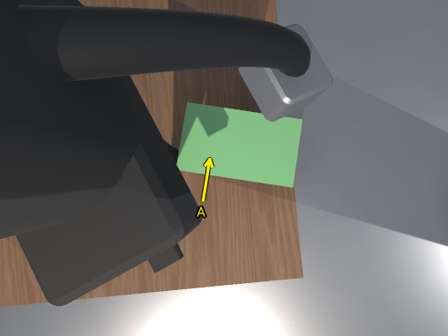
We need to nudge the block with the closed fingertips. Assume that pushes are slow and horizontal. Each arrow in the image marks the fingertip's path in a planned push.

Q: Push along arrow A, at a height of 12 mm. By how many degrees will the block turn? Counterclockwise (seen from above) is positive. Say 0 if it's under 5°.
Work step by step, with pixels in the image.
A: The push goes from [203, 200] to [209, 159].
In the image, it goes mostly up.
The center of mass is at [241, 148].
The push's line passes left of the center of mass.
Pushing up, left of the center of mass, turns it clockwise.
Answer: -26
